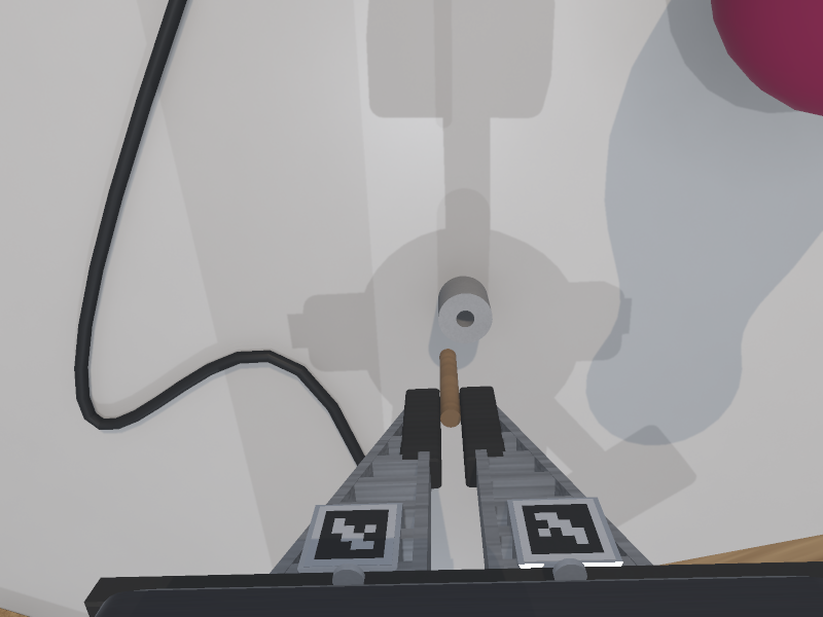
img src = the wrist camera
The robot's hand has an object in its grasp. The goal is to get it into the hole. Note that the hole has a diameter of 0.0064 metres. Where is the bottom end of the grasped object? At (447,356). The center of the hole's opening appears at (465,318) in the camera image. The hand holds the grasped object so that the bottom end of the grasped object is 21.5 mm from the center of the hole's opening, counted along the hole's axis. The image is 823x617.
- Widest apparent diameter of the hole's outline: 18 px
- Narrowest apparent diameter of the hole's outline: 17 px
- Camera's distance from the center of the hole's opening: 20.2 cm
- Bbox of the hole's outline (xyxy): [456, 310, 474, 327]
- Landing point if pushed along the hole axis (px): (446,330)
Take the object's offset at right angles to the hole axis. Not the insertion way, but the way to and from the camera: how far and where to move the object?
3.7 mm closer to the camera
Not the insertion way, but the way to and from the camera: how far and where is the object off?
3.7 mm too far from the camera
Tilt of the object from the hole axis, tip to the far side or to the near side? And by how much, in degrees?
Far side, 1 degree
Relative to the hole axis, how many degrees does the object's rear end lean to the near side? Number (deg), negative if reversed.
1
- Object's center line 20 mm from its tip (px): (449,385)
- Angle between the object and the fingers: 1 degree
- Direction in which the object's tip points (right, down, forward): [0.03, -0.36, 0.93]
